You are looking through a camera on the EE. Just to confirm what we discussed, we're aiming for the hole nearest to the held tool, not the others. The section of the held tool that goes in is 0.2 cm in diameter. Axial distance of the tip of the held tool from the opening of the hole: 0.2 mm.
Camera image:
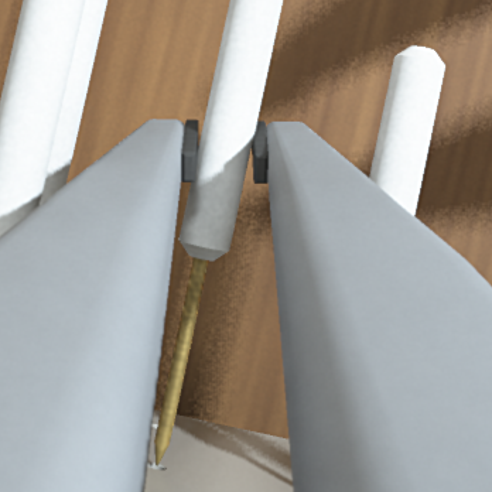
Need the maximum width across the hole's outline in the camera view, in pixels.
19 px

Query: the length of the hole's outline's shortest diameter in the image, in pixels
5 px

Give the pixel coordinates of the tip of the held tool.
(156, 465)

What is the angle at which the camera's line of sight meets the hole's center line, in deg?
76°

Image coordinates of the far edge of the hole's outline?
(156, 463)

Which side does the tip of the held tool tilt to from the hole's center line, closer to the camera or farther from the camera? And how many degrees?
Farther, 2°

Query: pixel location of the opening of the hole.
(156, 466)

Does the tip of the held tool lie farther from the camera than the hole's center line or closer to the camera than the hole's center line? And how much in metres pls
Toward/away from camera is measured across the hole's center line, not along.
Closer, 0.0001 m

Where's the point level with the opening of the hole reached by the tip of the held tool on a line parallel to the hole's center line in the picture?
(156, 466)
